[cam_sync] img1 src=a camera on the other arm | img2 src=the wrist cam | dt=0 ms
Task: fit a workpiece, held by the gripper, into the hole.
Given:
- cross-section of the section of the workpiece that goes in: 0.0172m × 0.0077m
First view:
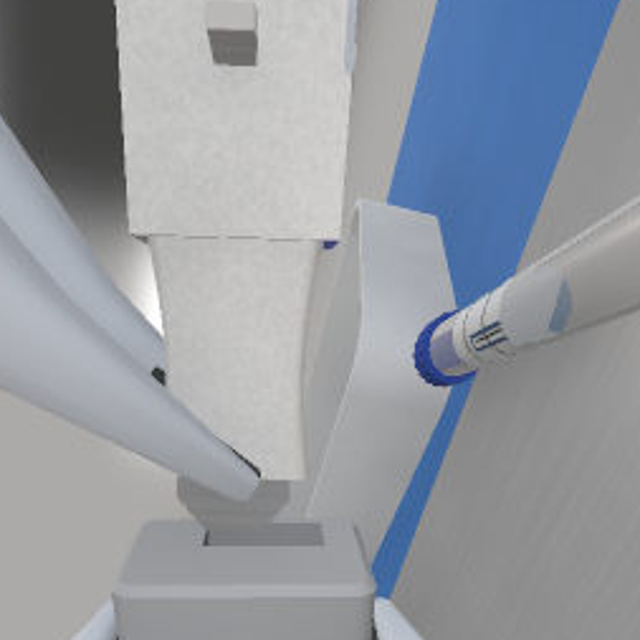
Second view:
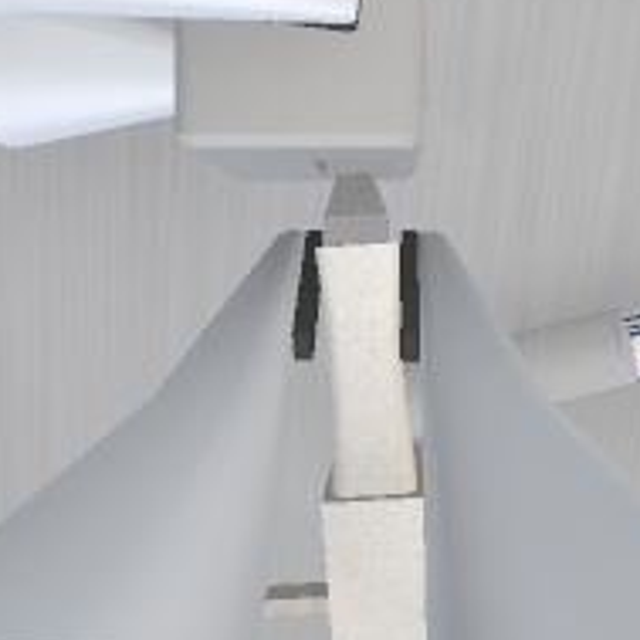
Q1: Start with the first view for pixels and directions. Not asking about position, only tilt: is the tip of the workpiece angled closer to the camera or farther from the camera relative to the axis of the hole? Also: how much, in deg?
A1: closer, 4 degrees
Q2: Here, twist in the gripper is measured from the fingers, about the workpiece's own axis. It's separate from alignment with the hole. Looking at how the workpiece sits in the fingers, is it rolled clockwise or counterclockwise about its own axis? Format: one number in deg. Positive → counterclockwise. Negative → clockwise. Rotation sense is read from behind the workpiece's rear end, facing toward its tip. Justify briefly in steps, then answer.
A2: Across its tip, its midline runs from (205, 524) to (263, 526)
Square in the fingers, that would run from (205, 524) to (263, 526)
So it's rolled about 0°
Final answer: 0
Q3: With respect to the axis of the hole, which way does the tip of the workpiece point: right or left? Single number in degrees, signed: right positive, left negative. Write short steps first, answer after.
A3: Tip at (234, 525)
50 mm back along its center line: (237, 133)
If it were straight, that would be at (219, 126)
The difference has a component of 17.6 px right
At about 8.17 px/mm, that's 17.6 / 8.17 = 2.2 mm
Its rear end leans asin(2.2 / 50) = 3° that way, so its tip points left
Final answer: -3
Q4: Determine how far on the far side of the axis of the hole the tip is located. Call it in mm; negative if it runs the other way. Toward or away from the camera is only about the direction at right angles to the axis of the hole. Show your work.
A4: The first view: tip at (234, 525), hole at (263, 534)
The second view: tip at (355, 176), hole at (355, 169)
Let g be the gap along the axis, d the offset away from the first view's camera, and s the offset to the right in the first view
s ≈ -4.8 mm
In the first view it looks 1.4 mm out along the axis: 0.93 g + 0.37 d + 0.01 s = 1.4
In the second view it looks 0.0 mm across the axis (right is positive): 1.0 d + 0.08 s = 0.0
Solving: g = 1.4 mm, d = 0.4 mm
Final answer: 0.4
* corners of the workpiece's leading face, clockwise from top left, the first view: (206, 521), (263, 522), (262, 530), (204, 528)
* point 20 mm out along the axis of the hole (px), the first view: (262, 405)
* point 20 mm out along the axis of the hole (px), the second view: (354, 317)
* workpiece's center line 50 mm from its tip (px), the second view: (382, 552)
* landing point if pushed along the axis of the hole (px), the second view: (355, 165)
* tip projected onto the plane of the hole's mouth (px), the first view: (234, 534)
